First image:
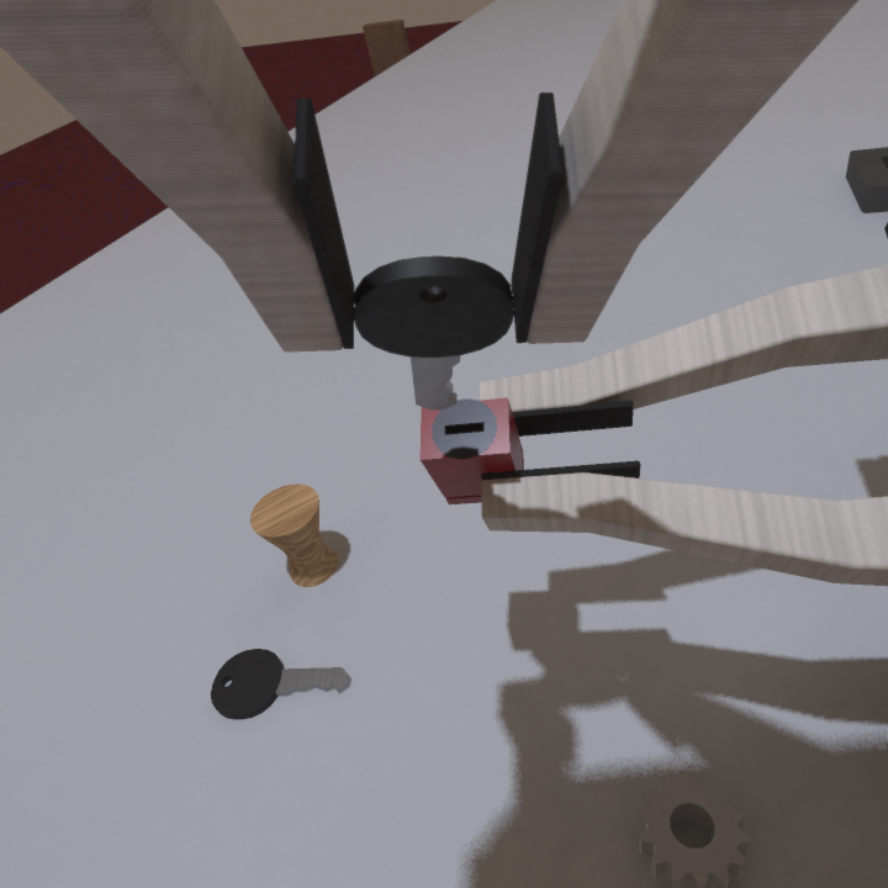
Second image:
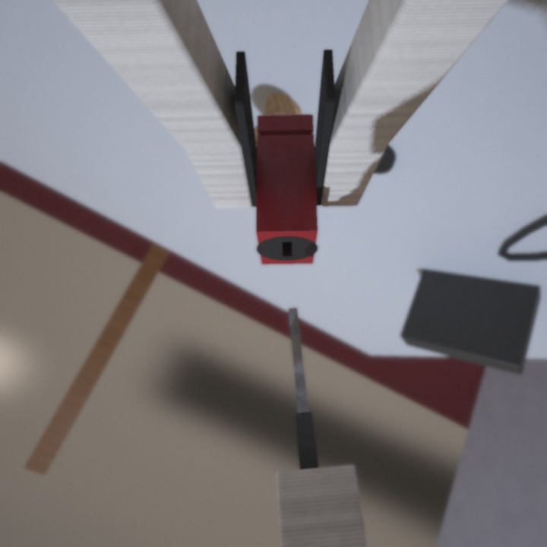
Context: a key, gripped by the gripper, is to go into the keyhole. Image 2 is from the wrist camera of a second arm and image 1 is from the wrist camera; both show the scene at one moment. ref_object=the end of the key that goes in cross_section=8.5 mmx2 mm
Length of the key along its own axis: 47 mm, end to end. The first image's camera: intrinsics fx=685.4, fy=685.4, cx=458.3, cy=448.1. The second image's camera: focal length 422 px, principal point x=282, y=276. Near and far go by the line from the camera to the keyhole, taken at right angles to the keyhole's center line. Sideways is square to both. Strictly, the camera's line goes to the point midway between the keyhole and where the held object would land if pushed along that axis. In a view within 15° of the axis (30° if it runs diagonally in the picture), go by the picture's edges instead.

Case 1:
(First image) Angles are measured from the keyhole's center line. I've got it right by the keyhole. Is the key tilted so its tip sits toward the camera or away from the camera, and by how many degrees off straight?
Tip away from the camera, 9°

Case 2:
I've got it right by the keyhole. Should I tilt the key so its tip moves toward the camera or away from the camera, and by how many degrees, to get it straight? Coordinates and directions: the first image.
Tip toward the camera, 9°

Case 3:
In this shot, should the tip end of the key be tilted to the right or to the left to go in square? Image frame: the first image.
It should be tilted to the right.

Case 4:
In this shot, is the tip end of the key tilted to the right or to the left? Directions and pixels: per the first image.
It's tilted to the left.
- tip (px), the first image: x=437, y=405
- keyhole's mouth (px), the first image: x=464, y=428
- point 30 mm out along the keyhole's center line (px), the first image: x=432, y=357
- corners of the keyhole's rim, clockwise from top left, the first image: x=444, y=425, x=484, y=422, x=484, y=431, x=444, y=435
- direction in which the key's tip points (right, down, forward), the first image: [-0.01, 0.34, 0.94]
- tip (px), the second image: x=292, y=310
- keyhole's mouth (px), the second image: x=287, y=249
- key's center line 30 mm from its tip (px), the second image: x=307, y=449
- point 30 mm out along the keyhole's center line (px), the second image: x=289, y=380
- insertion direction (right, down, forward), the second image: [-0.01, -0.94, 0.33]
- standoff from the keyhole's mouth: 14 mm
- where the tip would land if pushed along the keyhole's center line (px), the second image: x=291, y=253
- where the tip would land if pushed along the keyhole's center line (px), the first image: x=452, y=434

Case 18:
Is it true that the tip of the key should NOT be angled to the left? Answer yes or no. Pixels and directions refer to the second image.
yes

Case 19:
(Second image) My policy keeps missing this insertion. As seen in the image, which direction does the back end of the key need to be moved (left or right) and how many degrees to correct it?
Left, 4 degrees
